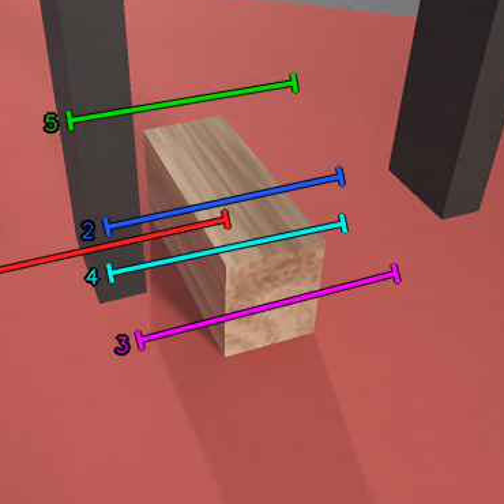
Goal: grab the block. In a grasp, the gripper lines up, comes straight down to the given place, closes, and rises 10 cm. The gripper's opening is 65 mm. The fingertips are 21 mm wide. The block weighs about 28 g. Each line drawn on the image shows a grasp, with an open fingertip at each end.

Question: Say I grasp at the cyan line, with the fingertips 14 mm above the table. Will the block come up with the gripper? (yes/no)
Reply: yes
